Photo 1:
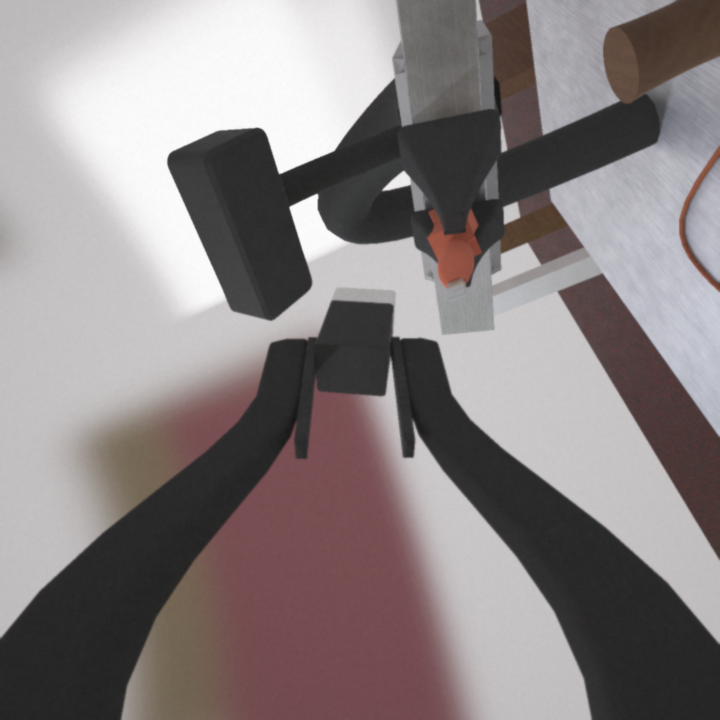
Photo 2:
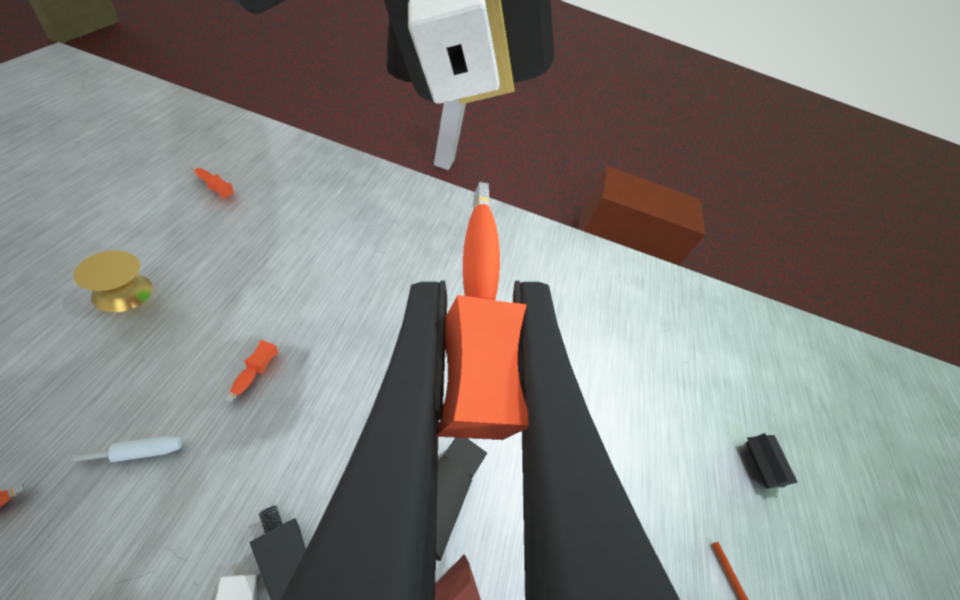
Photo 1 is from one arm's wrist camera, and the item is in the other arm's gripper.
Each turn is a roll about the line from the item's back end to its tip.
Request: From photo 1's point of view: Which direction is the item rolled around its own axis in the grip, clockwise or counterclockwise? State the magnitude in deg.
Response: counterclockwise, 17°
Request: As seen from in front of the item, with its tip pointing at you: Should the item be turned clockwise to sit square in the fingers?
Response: yes
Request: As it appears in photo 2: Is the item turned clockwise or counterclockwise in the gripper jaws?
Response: clockwise
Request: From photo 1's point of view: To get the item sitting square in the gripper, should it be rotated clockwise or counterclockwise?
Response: clockwise
